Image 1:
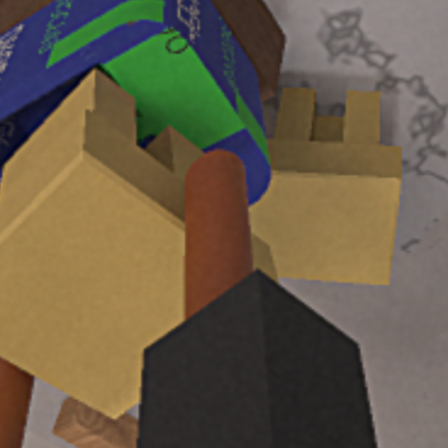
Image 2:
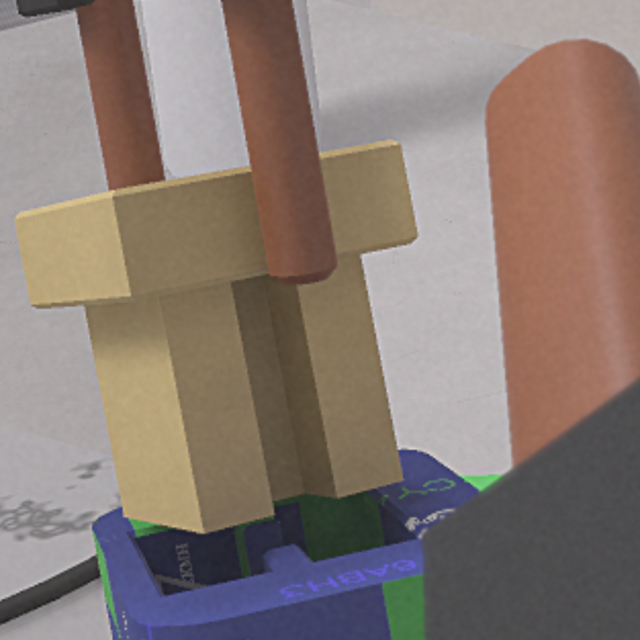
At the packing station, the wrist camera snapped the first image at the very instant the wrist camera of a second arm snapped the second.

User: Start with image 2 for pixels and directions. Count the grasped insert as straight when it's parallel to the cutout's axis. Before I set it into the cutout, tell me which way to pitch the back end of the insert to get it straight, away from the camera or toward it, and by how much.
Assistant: Toward the camera by 5°
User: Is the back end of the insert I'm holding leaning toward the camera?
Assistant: No.
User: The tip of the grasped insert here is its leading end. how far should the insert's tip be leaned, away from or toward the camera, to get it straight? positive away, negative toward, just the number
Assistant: +5°
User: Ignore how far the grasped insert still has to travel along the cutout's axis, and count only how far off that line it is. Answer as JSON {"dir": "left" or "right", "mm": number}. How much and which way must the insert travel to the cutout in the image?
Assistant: {"dir": "right", "mm": 0.7}
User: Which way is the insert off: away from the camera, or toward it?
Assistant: away
